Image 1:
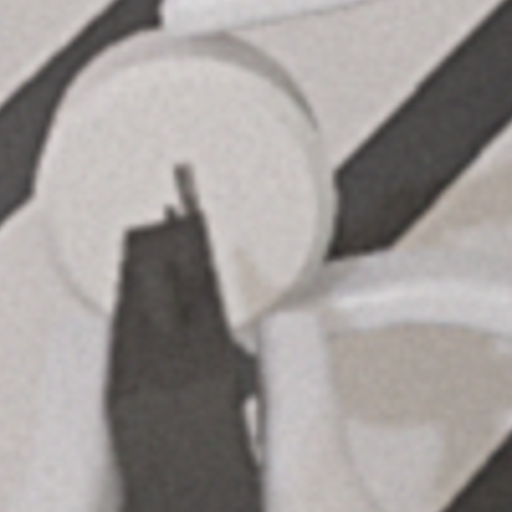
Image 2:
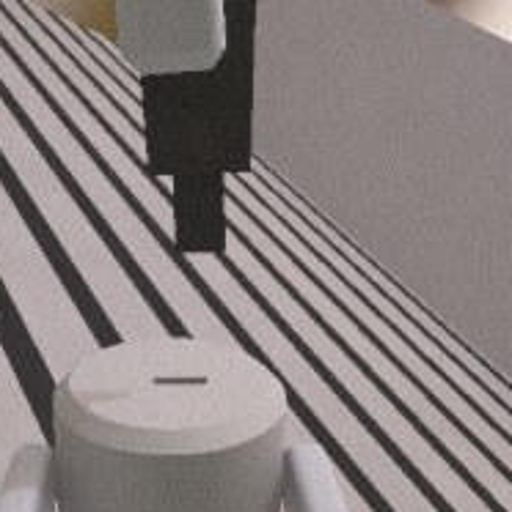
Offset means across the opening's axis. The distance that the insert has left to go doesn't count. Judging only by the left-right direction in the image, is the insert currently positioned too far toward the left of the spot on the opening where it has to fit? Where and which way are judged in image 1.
Yes
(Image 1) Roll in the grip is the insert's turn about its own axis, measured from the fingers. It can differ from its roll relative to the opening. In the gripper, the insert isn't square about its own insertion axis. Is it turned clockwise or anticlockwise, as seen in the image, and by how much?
anticlockwise, 11.9°
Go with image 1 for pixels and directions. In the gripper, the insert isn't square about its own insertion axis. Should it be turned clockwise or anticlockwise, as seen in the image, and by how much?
clockwise, 11.9°
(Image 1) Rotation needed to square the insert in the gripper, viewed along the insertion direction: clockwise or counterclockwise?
Clockwise
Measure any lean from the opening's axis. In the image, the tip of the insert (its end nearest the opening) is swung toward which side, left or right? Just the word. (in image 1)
left
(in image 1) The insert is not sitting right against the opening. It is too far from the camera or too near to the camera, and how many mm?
Too near to the camera, by 2 mm.
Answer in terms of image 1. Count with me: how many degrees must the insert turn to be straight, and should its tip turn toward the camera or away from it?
1.8 degrees, away from the camera.
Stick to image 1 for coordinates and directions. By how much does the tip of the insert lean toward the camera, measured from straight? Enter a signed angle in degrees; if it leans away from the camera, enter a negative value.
1.8°
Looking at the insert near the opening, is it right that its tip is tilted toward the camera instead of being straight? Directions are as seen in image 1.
Yes
